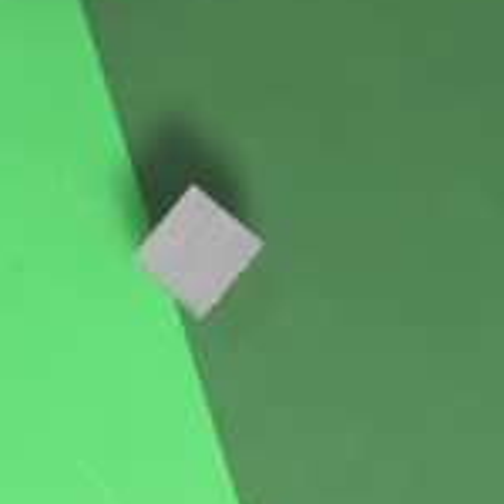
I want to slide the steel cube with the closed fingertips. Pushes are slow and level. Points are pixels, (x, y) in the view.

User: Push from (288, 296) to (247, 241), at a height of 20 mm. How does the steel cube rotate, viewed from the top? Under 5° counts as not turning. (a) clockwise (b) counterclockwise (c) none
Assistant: b
